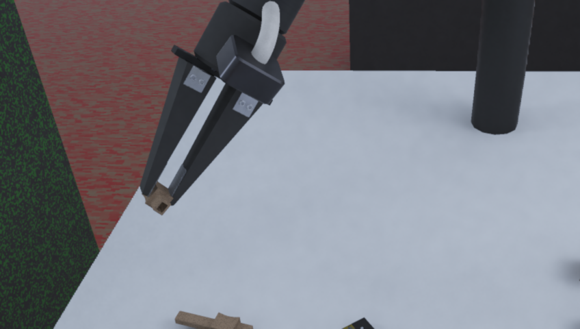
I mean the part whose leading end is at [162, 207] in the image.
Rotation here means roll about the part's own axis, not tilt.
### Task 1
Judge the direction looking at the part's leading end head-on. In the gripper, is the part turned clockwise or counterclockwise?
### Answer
clockwise
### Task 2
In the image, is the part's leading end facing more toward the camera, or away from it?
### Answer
toward
